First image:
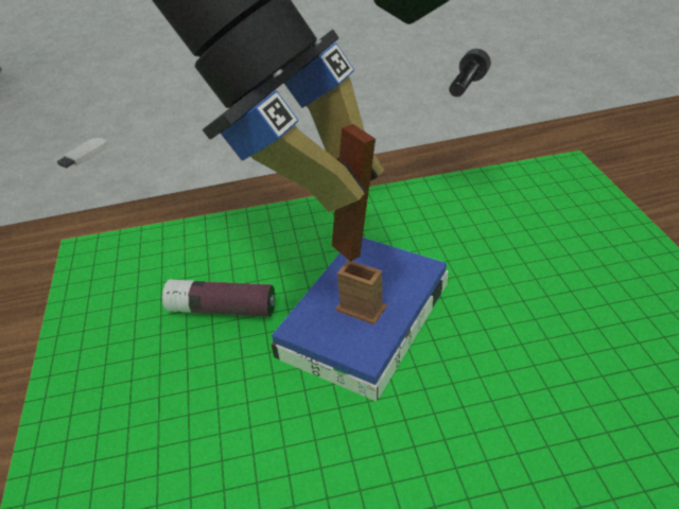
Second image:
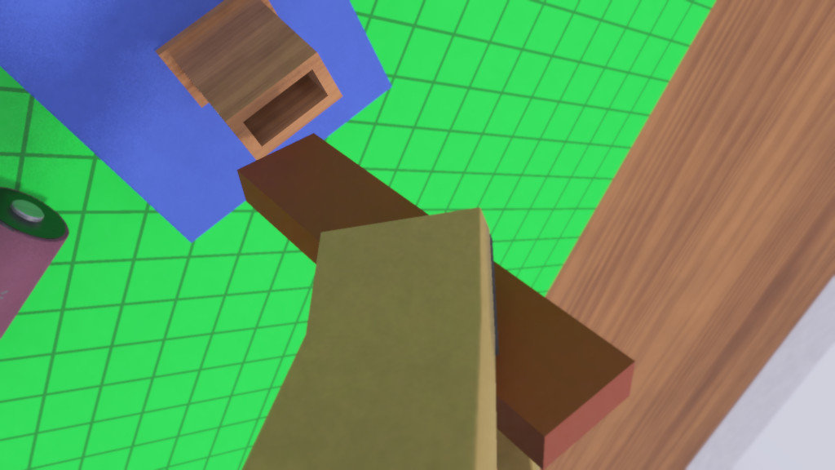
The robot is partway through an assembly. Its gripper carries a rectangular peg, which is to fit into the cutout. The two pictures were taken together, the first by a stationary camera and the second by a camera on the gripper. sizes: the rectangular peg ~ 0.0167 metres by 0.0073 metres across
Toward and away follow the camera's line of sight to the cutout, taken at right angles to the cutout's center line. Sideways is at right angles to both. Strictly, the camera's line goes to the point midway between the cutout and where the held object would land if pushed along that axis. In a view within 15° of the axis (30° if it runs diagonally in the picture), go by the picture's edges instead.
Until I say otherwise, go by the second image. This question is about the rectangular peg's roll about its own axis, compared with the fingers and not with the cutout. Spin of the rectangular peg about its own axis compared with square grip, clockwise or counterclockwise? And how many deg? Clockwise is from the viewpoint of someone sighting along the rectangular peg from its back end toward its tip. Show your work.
Across its tip, its midline runs from x=241, y=185 to x=317, y=148
Square in the fingers, that would run from x=247, y=197 to x=312, y=137
So it's rolled about 21° clockwise
Answer: 21 deg clockwise

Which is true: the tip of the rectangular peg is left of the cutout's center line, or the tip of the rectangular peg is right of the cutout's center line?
left

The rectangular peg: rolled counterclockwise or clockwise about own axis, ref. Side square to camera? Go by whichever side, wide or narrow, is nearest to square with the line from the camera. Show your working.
Across its tip, its midline runs from x=241, y=185 to x=317, y=148
Square to the camera, that would run from x=252, y=201 to x=308, y=132
So it's rolled about 30° clockwise
Answer: clockwise

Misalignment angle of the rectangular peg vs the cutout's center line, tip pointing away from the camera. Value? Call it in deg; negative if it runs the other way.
3

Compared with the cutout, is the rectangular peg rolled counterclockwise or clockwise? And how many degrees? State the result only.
20 deg clockwise

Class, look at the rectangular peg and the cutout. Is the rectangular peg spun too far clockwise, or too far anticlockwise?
clockwise

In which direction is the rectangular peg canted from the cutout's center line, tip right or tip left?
left
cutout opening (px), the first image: x=359, y=272
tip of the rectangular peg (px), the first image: x=345, y=251
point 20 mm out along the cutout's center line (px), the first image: x=358, y=245
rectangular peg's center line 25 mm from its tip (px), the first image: x=349, y=216
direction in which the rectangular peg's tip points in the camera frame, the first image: [-0.08, 0.75, 0.66]
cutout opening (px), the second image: x=286, y=108
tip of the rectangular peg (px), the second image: x=280, y=166
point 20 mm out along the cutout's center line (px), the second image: x=336, y=160
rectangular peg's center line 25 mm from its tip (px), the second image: x=356, y=228
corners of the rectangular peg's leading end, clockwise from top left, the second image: x=236, y=169, x=313, y=132, x=320, y=164, x=246, y=201
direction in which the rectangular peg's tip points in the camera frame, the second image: [-0.64, -0.47, 0.61]
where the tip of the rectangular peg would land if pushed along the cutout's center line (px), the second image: x=252, y=133
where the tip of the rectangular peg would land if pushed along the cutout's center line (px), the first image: x=346, y=267

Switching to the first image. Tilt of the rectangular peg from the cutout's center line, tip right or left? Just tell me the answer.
left

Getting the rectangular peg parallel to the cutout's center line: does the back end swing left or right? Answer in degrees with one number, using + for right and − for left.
-8
